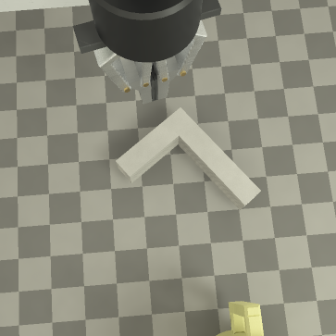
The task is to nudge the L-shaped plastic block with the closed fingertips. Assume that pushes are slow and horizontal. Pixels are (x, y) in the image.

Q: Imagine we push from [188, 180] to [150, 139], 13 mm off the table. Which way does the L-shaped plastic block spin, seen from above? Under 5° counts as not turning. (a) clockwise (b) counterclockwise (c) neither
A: a
